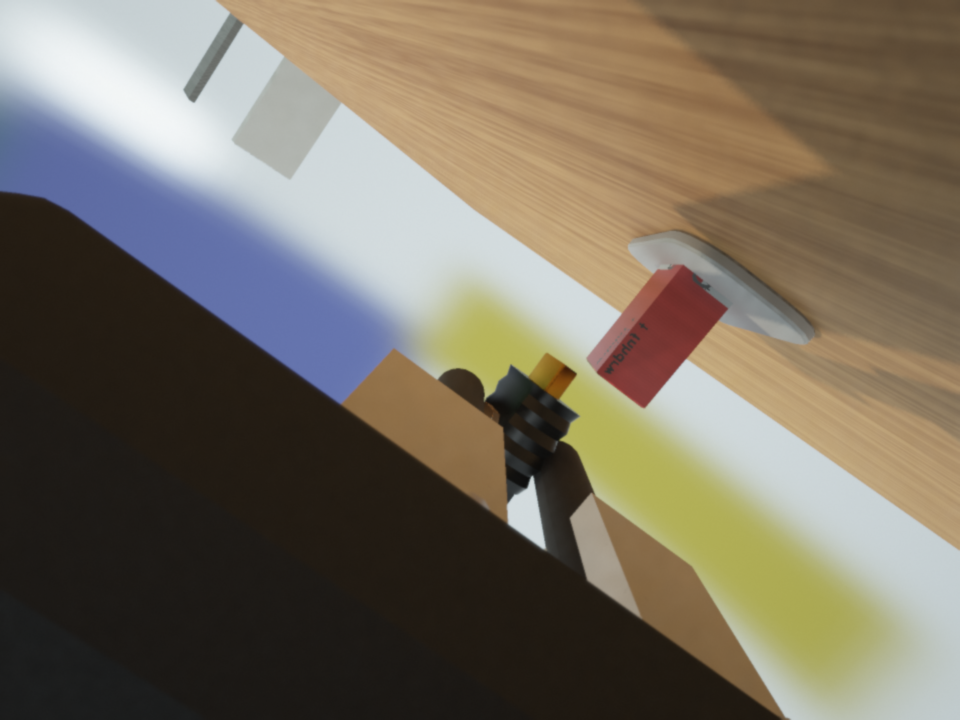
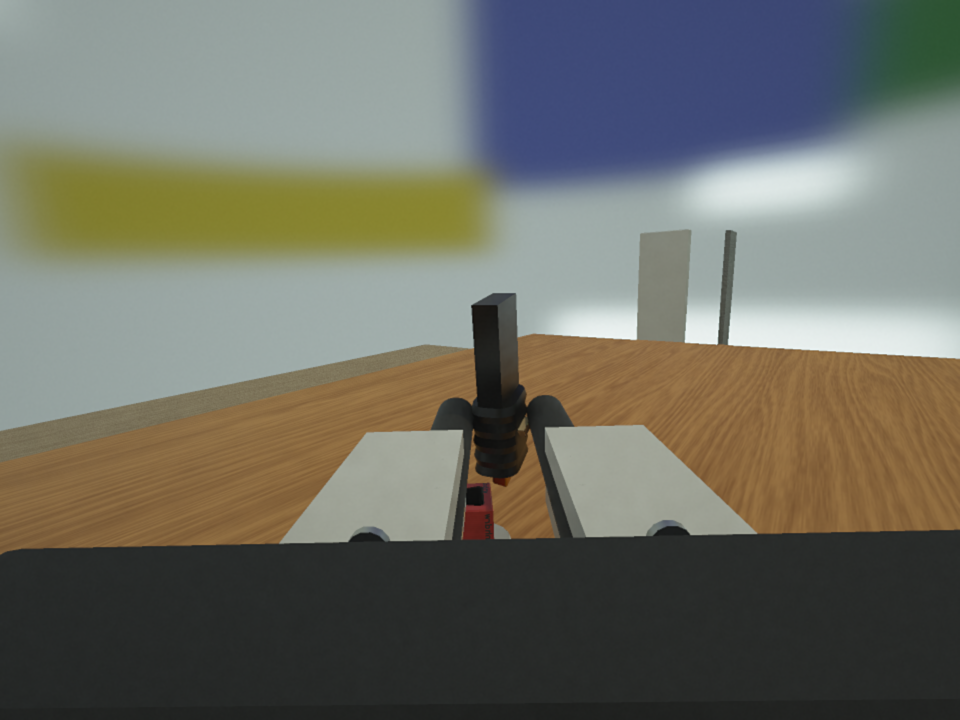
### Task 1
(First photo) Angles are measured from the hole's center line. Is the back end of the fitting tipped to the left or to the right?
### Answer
right

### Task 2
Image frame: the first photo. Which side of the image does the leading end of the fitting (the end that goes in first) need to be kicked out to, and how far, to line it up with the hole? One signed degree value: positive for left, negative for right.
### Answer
-3°

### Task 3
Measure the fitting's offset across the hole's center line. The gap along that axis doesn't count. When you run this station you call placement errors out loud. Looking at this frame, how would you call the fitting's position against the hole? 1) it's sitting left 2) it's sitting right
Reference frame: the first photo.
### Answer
1

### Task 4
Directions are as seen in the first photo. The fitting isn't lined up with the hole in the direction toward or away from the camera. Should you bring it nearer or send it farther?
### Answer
Nearer

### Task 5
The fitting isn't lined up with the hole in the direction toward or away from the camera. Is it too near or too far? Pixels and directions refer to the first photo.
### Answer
Too far

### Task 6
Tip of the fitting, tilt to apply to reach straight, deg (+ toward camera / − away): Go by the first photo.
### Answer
6°
